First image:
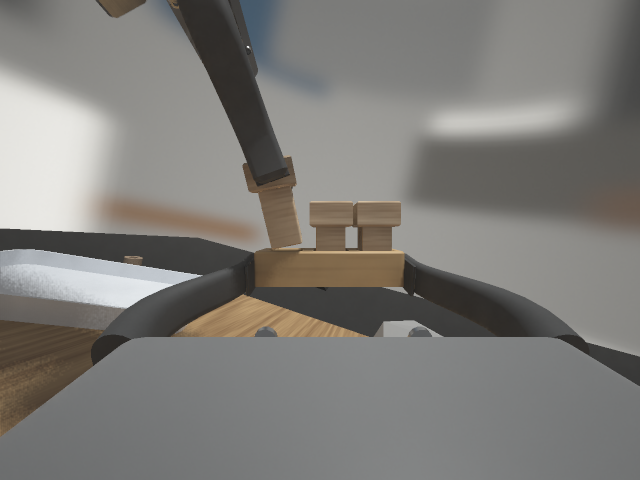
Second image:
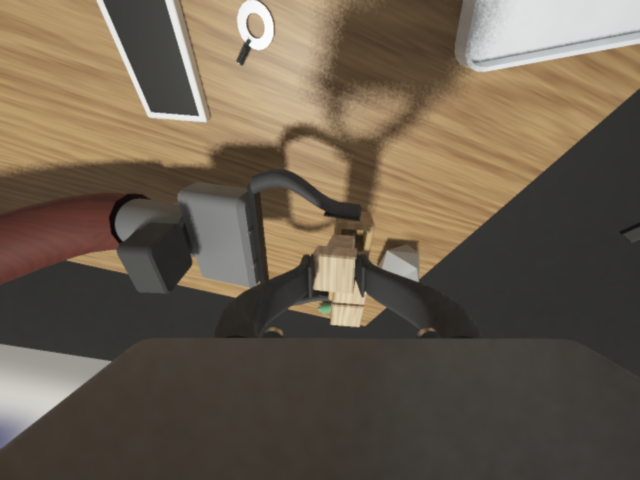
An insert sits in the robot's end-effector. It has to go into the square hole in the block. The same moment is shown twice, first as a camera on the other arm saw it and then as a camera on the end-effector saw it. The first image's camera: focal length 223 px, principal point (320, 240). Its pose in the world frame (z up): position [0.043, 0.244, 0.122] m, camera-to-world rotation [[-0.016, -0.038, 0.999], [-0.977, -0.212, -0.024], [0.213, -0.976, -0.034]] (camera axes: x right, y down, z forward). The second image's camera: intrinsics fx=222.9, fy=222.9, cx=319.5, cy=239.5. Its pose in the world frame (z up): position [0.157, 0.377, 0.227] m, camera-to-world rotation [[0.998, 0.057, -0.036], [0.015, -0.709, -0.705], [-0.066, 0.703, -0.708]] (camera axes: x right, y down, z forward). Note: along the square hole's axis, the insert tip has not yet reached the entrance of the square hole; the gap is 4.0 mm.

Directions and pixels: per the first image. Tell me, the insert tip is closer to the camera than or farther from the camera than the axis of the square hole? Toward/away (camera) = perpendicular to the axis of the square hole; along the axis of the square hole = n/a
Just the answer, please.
Closer
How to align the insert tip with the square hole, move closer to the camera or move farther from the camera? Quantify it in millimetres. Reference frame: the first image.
7.2 mm farther
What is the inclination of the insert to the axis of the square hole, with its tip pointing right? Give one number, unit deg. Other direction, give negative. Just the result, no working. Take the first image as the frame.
12
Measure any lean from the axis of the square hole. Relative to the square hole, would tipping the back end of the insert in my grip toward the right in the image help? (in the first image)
Yes
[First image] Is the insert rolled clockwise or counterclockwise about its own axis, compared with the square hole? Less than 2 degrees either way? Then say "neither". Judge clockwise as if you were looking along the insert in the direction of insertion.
Counterclockwise
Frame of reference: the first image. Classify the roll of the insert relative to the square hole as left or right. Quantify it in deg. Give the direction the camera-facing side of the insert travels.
5 degrees right
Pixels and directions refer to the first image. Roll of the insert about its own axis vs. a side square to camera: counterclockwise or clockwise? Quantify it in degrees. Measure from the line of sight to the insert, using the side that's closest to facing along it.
5 degrees clockwise
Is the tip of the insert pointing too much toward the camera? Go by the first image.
No
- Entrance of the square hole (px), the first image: (286, 249)
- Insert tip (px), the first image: (287, 243)
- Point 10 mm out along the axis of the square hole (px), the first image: (286, 232)
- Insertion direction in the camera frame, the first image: [0.00, 1.00, 0.04]
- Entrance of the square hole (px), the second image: (352, 241)
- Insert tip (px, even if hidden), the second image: (343, 245)
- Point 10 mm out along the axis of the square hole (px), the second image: (353, 249)
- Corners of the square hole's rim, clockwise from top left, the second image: (341, 229), (367, 231), (363, 252), (338, 250)
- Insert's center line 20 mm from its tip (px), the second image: (339, 256)
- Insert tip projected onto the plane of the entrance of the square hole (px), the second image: (343, 242)
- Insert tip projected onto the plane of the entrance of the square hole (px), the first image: (287, 250)
